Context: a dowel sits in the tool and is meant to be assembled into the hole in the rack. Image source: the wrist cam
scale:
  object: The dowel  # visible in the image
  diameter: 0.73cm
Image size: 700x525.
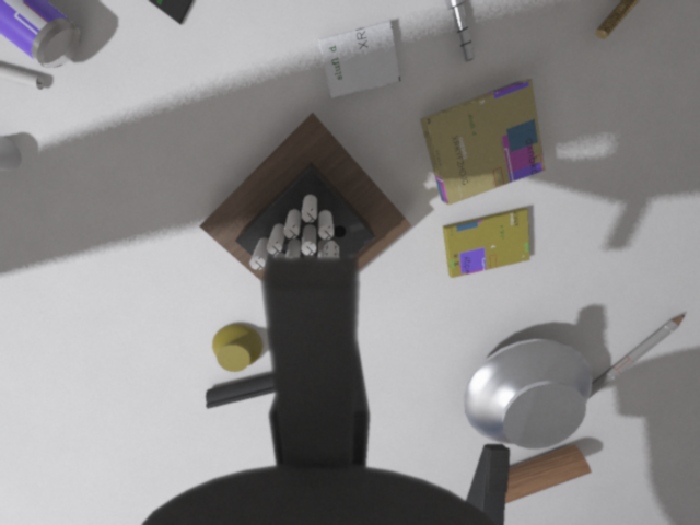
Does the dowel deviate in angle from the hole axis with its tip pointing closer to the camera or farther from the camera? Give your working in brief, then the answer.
If it were straight, the dowel would be seen about 20° from end-on
It's seen about 29° from end-on
Its tail end leans 29 - 20 = 9° farther from the camera, so its tip points closer to the camera
So: Closer
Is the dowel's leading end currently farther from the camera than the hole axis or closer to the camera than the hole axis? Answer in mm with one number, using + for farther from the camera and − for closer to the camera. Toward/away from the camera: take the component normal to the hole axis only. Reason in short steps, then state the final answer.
Tip at (331, 244), hole at (339, 231)
Gap along the axis ≈ 39.6 mm
Pushed straight in, it lands at (329, 221)
Its miss has a component of 11.9 px closer to the camera
Scale that way ≈ 1.69 px/mm
Offset = 11.9 / 1.69 = 7.0 mm
So: -7.0
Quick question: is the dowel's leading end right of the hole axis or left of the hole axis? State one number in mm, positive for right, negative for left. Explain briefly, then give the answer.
Tip at (331, 244), hole at (339, 231)
Gap along the axis ≈ 39.6 mm
Pushed straight in, it lands at (329, 221)
Its miss has a component of 9.0 px left
Scale that way ≈ 1.76 px/mm
Offset = 9.0 / 1.76 = 5.1 mm
So: -5.1
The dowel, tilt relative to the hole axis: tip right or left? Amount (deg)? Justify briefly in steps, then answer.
Tip at (331, 244)
10 mm back along its center line: (331, 255)
If it were straight, that would be at (332, 252)
The difference has a component of 1.7 px left
At about 2.26 px/mm, that's 1.7 / 2.26 = 0.8 mm
Its tail end leans asin(0.8 / 10) = 5° that way, so its tip points right
So: Right, 5°
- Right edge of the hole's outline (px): (346, 230)
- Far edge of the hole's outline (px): (340, 237)
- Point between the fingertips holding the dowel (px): (331, 294)
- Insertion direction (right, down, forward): [-0.06, -0.37, 0.93]
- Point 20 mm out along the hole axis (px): (341, 243)
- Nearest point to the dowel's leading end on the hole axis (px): (344, 257)
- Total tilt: 10°
